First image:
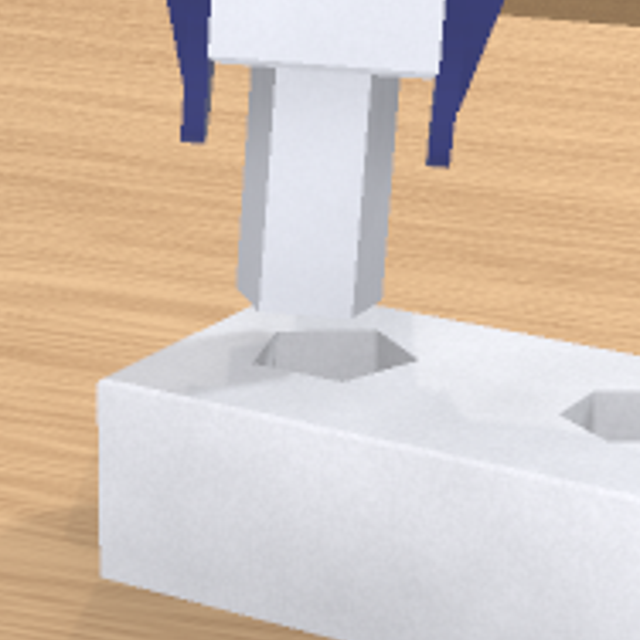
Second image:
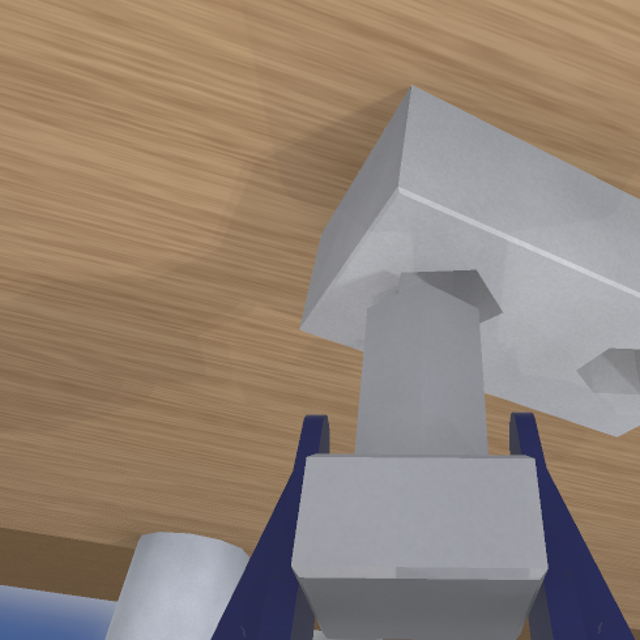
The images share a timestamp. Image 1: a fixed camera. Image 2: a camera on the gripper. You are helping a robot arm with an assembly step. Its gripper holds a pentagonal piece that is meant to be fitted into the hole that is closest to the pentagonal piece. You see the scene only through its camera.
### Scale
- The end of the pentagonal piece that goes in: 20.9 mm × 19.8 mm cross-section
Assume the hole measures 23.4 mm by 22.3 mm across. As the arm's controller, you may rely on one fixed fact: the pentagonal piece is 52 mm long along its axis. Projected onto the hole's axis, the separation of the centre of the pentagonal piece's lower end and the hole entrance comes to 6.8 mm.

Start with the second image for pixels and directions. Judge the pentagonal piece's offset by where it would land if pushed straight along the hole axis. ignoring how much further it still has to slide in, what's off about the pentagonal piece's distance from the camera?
it's too close
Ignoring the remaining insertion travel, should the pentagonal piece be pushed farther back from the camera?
Yes.
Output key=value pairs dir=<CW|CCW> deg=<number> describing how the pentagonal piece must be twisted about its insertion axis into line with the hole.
dir=CW deg=28.5
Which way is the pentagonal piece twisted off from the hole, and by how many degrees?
Counterclockwise, 28.5°
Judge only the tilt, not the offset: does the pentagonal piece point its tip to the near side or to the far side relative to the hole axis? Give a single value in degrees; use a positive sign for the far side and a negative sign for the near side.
+3.6
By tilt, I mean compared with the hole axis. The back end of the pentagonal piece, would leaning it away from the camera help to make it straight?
Yes
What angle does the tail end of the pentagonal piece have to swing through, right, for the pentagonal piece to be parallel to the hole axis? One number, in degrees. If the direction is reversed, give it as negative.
-3.3
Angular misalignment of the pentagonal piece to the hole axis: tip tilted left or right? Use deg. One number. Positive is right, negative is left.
-3.3
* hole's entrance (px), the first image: x=333, y=353
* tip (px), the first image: x=307, y=299
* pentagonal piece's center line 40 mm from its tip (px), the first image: x=328, y=20
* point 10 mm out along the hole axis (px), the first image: x=334, y=285
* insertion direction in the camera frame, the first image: [0.00, 0.95, 0.30]
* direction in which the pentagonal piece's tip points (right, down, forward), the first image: [-0.07, 0.97, 0.24]
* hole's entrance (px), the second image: x=444, y=303
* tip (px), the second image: x=423, y=320
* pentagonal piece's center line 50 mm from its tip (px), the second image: x=420, y=601
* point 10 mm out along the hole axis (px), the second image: x=441, y=344
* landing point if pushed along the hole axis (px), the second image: x=425, y=292
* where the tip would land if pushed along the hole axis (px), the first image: x=307, y=344
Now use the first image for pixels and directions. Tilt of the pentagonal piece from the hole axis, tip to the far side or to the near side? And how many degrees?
near side, 3.4 degrees
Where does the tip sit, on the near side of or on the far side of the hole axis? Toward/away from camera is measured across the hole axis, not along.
far side
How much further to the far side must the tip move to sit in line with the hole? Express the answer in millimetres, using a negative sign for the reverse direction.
-3.4
